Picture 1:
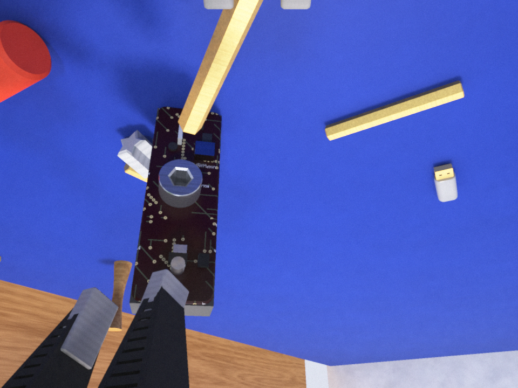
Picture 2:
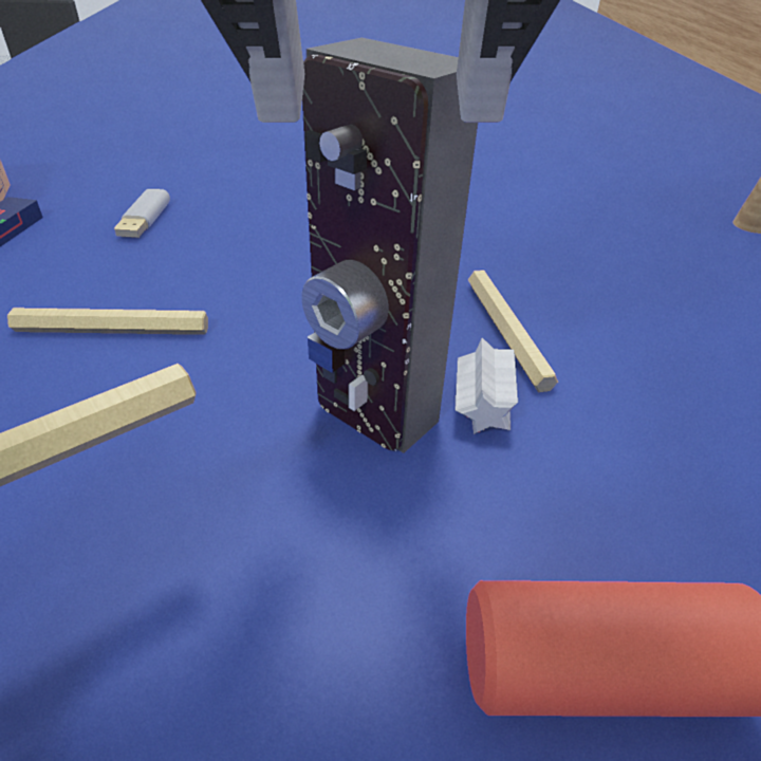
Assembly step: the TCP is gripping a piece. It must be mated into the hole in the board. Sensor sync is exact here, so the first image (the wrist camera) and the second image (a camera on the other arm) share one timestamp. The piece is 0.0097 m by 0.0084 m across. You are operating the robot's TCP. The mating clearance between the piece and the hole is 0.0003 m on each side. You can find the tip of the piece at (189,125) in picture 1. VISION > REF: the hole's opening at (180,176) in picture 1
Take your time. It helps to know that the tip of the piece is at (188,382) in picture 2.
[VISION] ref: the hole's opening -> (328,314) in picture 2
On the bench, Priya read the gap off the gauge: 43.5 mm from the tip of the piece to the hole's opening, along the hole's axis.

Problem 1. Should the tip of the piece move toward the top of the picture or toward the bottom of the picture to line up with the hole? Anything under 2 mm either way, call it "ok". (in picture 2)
Down
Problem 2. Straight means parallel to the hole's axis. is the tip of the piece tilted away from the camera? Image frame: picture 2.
no
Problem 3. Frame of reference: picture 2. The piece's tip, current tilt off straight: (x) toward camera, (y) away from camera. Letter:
x
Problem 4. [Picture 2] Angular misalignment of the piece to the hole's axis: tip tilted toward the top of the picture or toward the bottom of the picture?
Down
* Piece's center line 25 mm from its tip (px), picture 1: (207,83)
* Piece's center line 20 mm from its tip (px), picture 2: (98,419)
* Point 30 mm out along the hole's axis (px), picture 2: (241,365)
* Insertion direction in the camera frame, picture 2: [0.64, -0.48, 0.60]
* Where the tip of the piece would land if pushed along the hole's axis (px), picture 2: (322,305)
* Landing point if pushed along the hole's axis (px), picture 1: (184,180)
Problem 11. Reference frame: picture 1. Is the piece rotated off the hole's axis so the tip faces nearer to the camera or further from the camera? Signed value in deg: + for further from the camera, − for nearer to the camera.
0
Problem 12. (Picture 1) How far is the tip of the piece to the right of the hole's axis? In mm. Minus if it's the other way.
2.0
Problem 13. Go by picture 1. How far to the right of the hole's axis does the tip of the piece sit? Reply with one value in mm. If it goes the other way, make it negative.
2.0
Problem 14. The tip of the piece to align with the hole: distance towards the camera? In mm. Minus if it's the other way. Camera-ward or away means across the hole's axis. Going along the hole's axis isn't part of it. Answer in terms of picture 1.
-2.1
